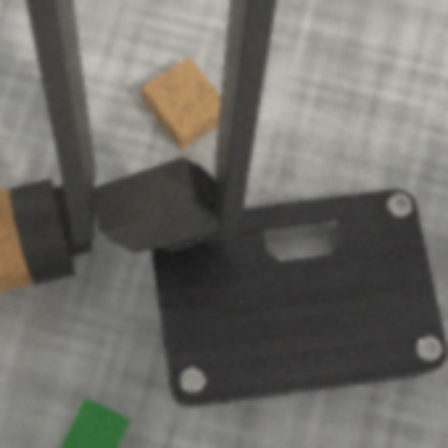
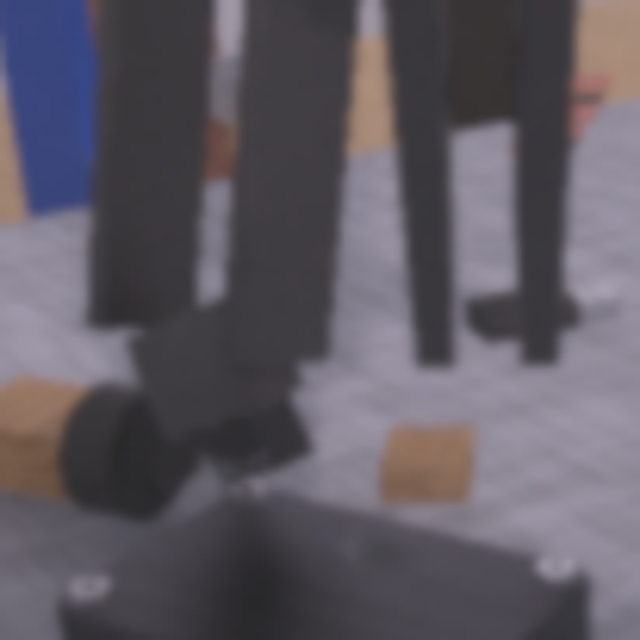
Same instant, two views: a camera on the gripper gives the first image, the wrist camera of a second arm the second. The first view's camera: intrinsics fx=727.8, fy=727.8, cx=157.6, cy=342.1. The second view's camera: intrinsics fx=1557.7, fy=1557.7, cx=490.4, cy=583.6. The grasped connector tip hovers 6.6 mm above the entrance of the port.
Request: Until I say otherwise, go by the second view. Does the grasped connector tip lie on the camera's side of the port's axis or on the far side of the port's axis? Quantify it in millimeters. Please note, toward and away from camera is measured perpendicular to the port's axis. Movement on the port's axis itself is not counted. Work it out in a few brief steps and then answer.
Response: The second view: tip at (263, 471), port at (391, 555)
The first view: tip at (192, 230), port at (302, 241)
Let g be the gap along the axis, d the offset away from the second view's camera, and s the offset to the right in the second view
s ≈ -19.4 mm
In the second view it looks 15.4 mm out along the axis: 0.88 g + 0.47 d + 0.02 s = 15.4
In the first view it looks -25.2 mm across the axis (right is positive): -0.97 d + 0.23 s = -25.2
Solving: g = 6.5 mm, d = 21.4 mm
=> far side, 21.4 mm

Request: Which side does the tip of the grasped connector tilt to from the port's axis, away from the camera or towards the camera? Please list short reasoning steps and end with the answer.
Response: If it were straight, the grasped connector would be seen about 66° from end-on
It's seen about 83° from end-on
Its top leans 83 - 66 = 17° away from the camera, so its tip points towards the camera
=> towards

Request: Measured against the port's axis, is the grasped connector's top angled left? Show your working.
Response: Tip at (263, 471)
20 mm back along its center line: (211, 361)
If it were straight, that would be at (250, 359)
The difference has a component of 40.9 px left
At about 6.22 px/mm, that's 40.9 / 6.22 = 6.6 mm
Its top leans asin(6.6 / 20) = 19° that way, so its tip points right
=> yes

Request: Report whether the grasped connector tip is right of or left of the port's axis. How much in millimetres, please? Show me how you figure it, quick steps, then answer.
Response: Tip at (263, 471), port at (391, 555)
Gap along the axis ≈ 6.6 mm
Pushed straight in, it lands at (267, 507)
Its miss has a component of 118.9 px left
Scale that way ≈ 6.13 px/mm
Offset = 118.9 / 6.13 = 19.4 mm
=> left, 19.4 mm

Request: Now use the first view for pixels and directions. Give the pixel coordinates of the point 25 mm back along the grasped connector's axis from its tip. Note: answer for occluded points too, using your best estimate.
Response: (149, 200)

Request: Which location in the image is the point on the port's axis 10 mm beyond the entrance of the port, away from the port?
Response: (310, 228)

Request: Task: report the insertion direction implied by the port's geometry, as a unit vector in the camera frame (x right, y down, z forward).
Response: [0.00, 0.19, 0.98]

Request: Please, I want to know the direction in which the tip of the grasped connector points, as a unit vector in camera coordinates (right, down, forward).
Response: [0.42, 0.12, 0.90]

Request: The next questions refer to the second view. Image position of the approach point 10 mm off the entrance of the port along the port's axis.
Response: (387, 498)

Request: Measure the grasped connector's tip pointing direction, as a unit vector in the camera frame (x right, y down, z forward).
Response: [0.39, 0.89, 0.24]

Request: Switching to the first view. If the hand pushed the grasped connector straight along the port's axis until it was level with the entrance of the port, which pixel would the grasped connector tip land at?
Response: (191, 238)
